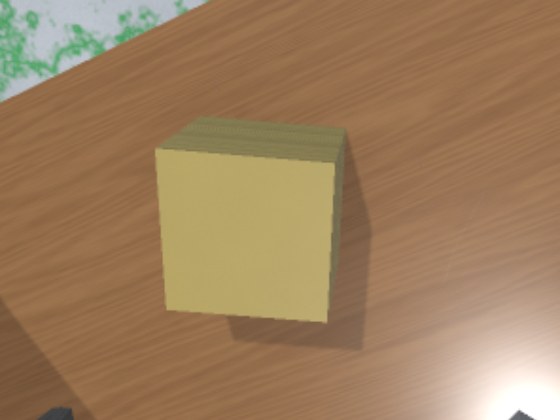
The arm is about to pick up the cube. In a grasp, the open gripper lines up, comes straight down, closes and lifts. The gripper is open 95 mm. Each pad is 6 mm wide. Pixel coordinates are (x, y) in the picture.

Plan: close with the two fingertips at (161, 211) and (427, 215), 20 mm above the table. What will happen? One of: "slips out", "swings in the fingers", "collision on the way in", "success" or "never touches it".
success
